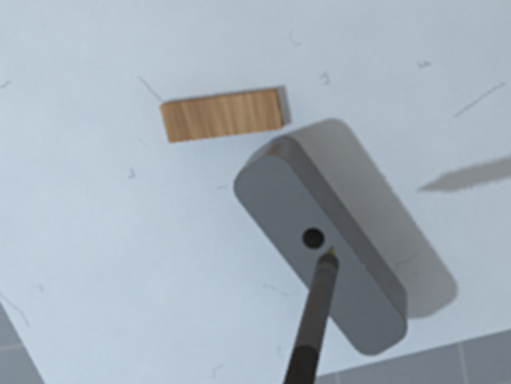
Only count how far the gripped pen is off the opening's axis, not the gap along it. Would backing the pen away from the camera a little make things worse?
No
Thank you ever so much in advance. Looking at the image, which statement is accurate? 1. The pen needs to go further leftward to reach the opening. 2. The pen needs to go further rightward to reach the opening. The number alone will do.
1
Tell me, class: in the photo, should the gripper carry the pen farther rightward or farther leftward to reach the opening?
It should carry it farther leftward.
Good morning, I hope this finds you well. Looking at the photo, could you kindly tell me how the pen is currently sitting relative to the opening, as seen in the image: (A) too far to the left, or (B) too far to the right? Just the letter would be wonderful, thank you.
B
